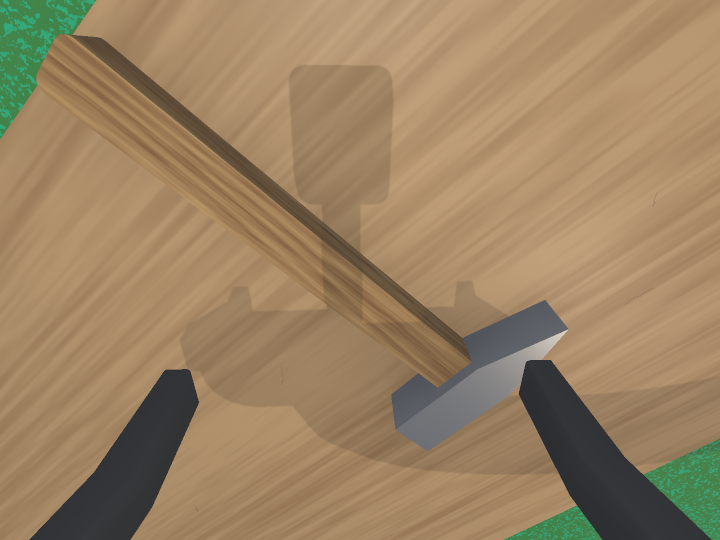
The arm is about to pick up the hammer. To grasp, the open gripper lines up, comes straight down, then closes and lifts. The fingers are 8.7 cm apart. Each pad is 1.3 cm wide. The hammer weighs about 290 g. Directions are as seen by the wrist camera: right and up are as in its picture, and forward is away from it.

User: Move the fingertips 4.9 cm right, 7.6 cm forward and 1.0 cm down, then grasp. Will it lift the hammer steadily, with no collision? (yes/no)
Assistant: yes
